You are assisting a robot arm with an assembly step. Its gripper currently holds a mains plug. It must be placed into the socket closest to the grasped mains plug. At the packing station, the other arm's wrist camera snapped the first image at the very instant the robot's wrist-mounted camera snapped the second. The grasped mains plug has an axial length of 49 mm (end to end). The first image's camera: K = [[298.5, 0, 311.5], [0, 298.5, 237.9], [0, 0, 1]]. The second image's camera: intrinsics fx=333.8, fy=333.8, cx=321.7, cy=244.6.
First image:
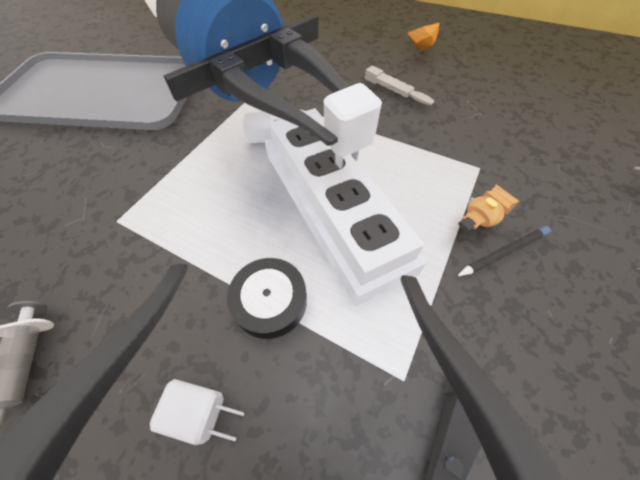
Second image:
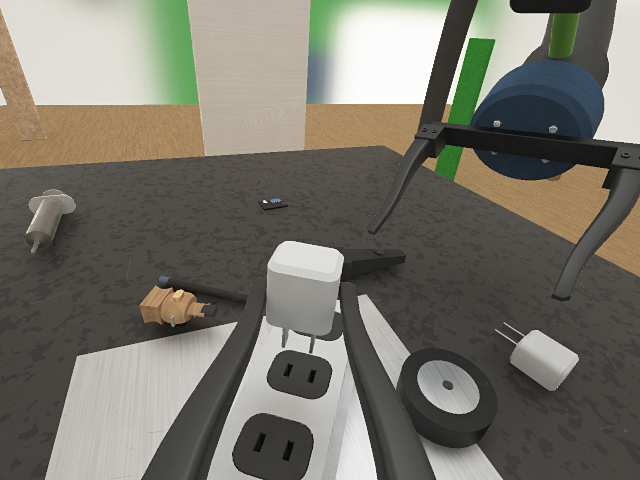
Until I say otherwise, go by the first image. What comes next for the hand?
Swing the mains plug's top 3° away from the camera, pivoting on its tip. Turn it 4° clockwise, as seen from its top. Move the mains plug 3.5 mm right and 5.1 mm toward the camera. Then slide it straight in.

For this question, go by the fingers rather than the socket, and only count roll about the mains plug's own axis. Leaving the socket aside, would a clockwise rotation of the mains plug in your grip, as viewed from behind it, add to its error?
Yes

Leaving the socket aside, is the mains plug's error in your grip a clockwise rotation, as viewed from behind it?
Yes
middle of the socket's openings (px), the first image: (347, 194)
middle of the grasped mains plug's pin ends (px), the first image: (346, 162)
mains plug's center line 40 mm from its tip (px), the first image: (351, 112)
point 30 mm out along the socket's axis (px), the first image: (351, 164)
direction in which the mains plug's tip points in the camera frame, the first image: [0.03, 0.48, 0.87]
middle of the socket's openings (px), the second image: (300, 373)
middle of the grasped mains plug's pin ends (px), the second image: (298, 346)
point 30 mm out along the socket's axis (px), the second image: (302, 332)
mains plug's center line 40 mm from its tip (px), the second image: (305, 274)
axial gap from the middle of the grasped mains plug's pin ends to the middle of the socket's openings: 27.2 mm
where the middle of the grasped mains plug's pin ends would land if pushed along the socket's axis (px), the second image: (296, 383)
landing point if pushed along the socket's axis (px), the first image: (343, 188)

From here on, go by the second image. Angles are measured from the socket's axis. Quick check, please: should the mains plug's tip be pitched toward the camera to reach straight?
No

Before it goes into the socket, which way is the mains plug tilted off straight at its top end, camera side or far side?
Far side
